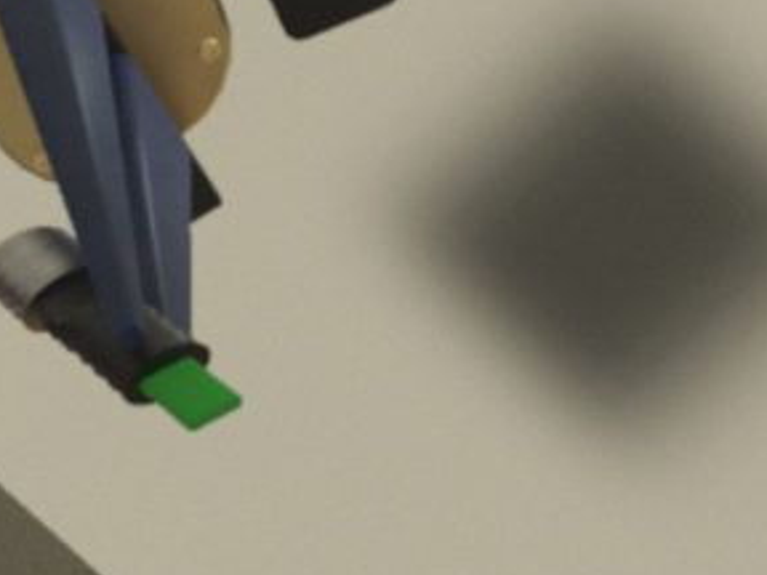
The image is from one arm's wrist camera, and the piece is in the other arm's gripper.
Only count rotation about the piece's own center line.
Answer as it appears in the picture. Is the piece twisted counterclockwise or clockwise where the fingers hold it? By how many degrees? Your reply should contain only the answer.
16° clockwise
